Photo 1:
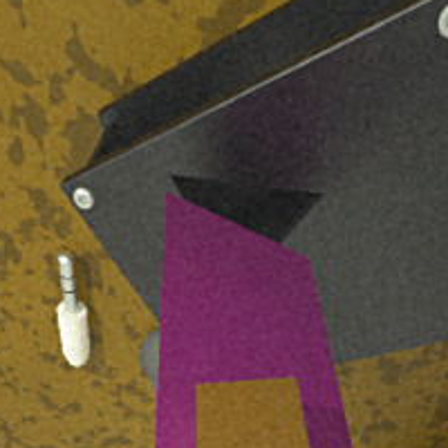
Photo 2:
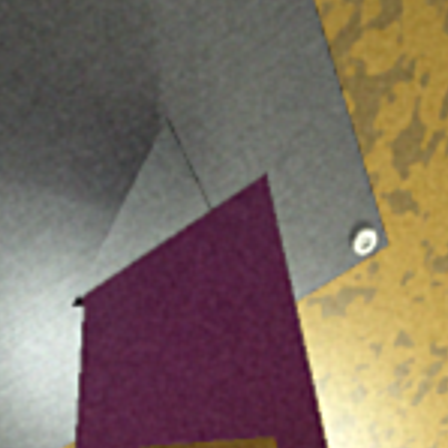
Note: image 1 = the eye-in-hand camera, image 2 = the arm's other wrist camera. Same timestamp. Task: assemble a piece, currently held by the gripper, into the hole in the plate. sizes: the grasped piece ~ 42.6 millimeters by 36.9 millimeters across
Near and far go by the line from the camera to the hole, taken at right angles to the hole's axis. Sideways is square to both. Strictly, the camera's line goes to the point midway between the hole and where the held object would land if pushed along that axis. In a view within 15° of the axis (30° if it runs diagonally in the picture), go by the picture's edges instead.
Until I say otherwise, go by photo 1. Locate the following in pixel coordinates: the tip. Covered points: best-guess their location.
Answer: (220, 265)
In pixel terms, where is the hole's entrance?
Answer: (242, 225)
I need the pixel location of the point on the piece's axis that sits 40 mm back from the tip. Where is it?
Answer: (226, 361)
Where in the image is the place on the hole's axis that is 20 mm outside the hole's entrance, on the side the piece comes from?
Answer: (231, 269)
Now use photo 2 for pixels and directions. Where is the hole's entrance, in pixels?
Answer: (164, 244)
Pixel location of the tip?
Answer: (202, 284)
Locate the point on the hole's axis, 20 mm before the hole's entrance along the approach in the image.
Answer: (186, 285)
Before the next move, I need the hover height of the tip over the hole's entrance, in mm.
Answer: 19.4 mm
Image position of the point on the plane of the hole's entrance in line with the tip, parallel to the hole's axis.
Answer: (179, 245)
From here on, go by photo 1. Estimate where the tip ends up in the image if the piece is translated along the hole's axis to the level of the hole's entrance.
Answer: (231, 222)
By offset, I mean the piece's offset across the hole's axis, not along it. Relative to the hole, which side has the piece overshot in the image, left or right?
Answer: Left
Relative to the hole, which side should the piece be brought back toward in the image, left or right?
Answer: Right
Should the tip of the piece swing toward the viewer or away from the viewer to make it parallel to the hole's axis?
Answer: toward
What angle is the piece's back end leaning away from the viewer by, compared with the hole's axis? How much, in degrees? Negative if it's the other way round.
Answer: -8
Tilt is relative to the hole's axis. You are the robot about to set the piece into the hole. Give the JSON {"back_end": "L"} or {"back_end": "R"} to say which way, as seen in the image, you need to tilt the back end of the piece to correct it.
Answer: {"back_end": "L"}
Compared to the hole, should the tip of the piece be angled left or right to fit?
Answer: Right.
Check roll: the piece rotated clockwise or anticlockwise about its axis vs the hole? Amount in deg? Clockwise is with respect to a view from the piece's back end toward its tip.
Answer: clockwise, 24 deg
